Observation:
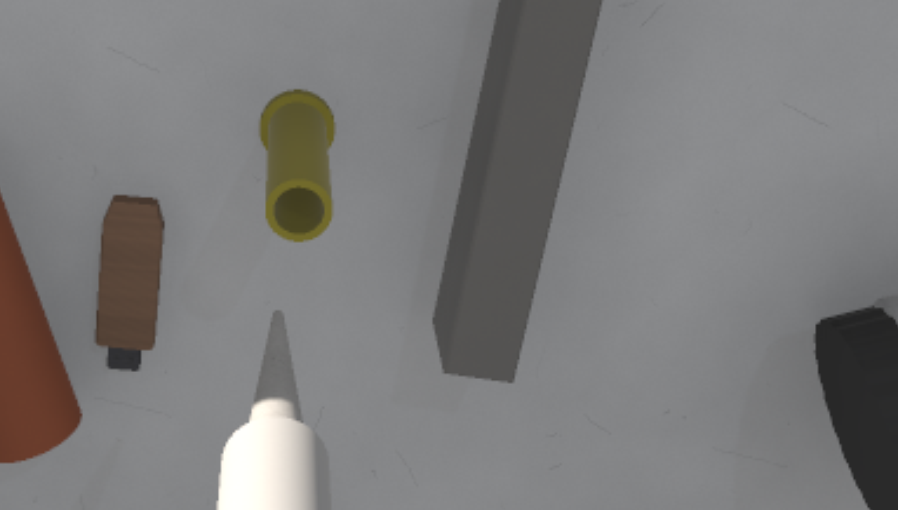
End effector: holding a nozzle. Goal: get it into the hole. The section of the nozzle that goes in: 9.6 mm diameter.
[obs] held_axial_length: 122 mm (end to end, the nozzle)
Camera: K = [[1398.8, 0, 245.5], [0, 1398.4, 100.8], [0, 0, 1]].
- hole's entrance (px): (298, 210)
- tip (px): (278, 315)
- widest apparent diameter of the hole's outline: 51 px
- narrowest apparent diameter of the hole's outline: 46 px
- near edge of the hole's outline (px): (298, 187)
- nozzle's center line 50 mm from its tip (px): (275, 472)
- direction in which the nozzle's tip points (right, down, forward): [0.03, -0.29, 0.96]
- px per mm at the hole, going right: 5.0
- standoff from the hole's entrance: 41 mm
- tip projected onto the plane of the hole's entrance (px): (279, 220)
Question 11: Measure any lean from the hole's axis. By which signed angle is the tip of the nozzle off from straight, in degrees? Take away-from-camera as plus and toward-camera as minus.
+2°
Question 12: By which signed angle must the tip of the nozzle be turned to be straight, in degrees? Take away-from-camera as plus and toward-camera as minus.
-2°
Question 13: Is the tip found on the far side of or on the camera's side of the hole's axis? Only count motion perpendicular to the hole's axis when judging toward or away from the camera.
far side
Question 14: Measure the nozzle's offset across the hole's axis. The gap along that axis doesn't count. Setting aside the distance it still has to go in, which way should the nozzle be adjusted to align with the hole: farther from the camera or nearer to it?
Nearer
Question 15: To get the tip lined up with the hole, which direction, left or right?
right
